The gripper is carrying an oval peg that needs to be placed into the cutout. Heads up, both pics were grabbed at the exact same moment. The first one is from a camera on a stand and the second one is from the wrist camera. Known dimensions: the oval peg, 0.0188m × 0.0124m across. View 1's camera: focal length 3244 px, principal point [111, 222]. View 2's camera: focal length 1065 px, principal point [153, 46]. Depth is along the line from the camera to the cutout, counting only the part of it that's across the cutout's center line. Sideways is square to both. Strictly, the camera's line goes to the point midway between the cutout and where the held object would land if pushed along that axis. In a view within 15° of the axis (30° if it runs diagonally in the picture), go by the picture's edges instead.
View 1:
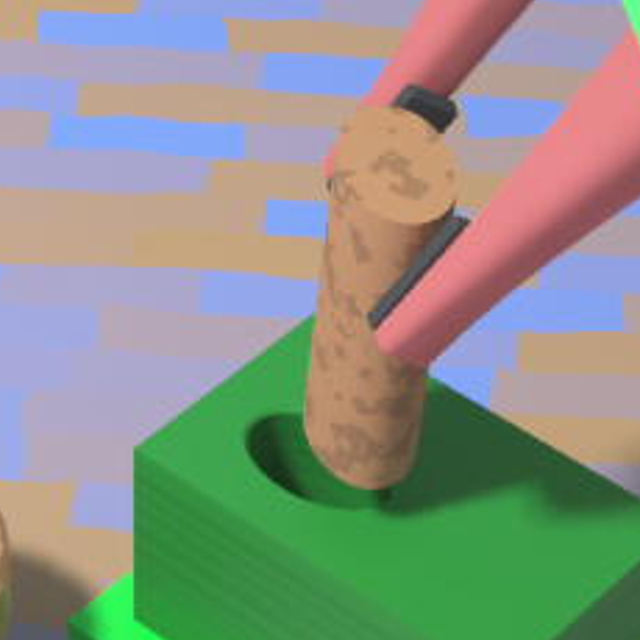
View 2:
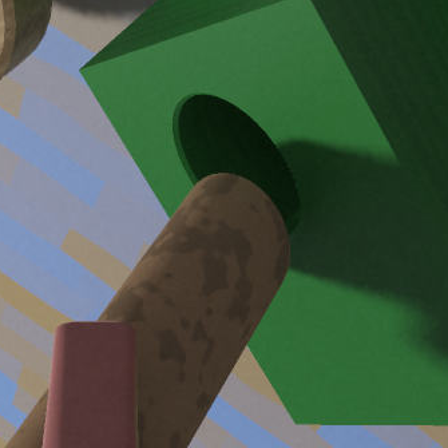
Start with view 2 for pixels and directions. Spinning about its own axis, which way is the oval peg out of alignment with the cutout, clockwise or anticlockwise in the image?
It's out clockwise.
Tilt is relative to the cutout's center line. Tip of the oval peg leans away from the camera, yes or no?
No
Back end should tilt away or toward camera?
toward
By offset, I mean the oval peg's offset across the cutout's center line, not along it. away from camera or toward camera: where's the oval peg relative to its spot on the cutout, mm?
away from camera, 1.3 mm
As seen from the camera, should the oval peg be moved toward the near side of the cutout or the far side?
near
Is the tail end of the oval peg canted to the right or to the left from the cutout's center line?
Right
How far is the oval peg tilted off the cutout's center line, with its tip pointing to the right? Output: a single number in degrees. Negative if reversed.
-3
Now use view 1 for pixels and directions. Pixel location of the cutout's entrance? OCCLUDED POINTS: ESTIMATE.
[320, 457]
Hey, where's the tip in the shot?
[359, 428]
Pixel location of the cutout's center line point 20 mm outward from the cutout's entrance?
[328, 325]
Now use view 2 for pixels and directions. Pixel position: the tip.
[235, 239]
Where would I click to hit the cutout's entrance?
[236, 170]
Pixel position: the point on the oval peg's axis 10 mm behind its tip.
[191, 307]
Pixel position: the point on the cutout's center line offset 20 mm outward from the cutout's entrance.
[139, 290]
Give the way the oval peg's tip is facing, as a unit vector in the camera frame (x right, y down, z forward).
[0.48, -0.54, 0.69]
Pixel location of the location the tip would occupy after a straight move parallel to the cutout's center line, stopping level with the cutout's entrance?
[263, 202]
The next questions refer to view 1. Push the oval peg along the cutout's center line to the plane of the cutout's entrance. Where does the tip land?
[356, 470]
